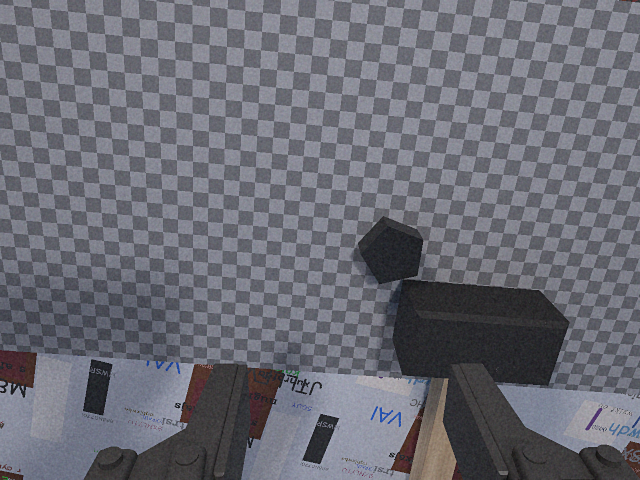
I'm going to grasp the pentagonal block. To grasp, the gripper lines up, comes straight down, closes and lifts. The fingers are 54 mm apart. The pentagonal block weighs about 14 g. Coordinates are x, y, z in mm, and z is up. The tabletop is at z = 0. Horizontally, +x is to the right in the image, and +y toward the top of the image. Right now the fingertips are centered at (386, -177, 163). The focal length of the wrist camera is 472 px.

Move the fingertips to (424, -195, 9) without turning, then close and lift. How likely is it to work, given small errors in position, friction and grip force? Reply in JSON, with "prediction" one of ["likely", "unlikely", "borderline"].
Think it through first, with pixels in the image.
Open fingertips: (347, 243) and (437, 243)
Their height above the table: 9 mm
Way in: clear.
The fingers overlap it by 9 mm from their tips.
Width at the pads: 35 mm
Once gripped, the pads press on it head-on.
Weight: about 14 g
Center of mass: (391, 250), 5 mm horizontally from the middle of where it's gripped
The pads can hold that.
Answer: {"prediction": "likely"}
